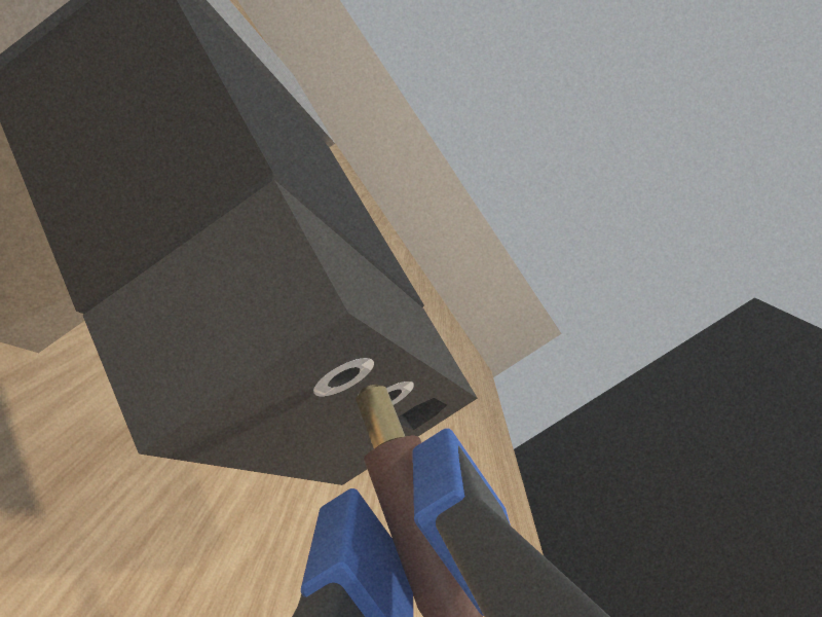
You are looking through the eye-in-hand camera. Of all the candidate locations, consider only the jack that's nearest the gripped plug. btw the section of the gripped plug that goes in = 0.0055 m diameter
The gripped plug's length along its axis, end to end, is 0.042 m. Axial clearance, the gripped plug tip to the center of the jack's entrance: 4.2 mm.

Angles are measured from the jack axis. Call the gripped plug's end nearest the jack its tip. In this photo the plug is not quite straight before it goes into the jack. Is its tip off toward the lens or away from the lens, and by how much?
Away from the lens, 1.5°

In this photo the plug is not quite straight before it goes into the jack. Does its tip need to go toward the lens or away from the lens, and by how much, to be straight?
Toward the lens, 1.5°
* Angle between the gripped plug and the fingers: 55.5°
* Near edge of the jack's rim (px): [340, 371]
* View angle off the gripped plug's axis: 69.7°
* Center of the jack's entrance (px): [344, 377]
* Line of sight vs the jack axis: 69.6°

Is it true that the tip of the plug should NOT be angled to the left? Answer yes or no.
no
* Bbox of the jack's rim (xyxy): [327, 367, 360, 387]
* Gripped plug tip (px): [369, 389]
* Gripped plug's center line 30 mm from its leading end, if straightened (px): [457, 551]
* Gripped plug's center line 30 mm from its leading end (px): [435, 562]
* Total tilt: 7.4°
